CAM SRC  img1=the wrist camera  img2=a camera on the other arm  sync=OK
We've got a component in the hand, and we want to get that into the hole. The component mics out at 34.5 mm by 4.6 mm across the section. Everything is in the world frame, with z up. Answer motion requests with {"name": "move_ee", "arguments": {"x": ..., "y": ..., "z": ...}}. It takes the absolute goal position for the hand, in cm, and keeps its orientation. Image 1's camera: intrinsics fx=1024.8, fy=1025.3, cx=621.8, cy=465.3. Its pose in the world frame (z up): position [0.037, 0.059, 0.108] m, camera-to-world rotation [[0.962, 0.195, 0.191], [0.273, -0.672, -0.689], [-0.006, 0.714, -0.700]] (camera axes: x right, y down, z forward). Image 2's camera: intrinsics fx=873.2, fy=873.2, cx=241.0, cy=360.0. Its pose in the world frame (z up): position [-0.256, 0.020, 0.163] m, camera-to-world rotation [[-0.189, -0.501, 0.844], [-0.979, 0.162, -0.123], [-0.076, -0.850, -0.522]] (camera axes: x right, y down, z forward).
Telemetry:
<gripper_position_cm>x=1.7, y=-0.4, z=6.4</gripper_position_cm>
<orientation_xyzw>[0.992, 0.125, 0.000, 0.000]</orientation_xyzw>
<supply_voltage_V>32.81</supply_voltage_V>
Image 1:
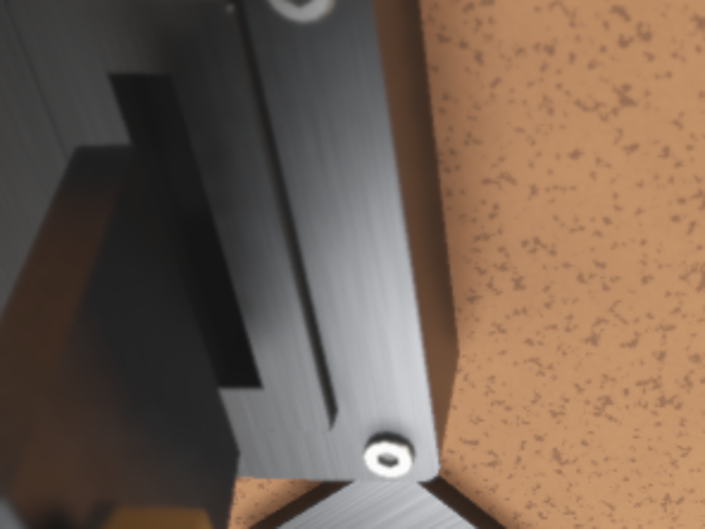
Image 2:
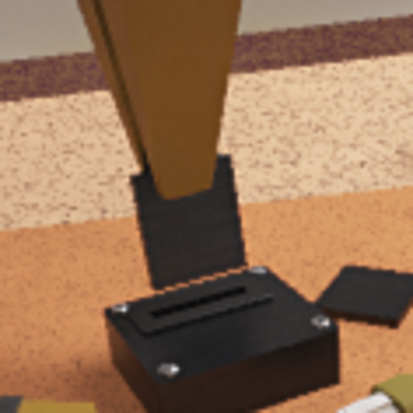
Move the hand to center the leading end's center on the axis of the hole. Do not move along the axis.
{"name": "move_ee", "arguments": {"x": 1.7, "y": -0.3, "z": 6.4}}
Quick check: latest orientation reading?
[0.992, 0.125, 0.000, 0.000]
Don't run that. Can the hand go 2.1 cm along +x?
{"name": "move_ee", "arguments": {"x": 3.8, "y": -0.4, "z": 6.4}}
